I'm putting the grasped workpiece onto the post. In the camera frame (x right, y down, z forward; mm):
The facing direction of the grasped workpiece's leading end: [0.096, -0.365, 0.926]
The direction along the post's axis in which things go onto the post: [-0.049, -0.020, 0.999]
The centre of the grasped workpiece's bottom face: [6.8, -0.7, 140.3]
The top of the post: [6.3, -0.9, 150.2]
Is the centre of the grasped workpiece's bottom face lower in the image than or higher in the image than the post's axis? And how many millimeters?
0.0 mm
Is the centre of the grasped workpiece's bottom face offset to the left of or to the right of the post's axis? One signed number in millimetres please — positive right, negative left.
0.0
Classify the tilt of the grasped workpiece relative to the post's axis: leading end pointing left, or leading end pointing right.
Right
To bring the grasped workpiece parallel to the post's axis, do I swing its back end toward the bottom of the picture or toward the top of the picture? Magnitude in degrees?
Up, 20°
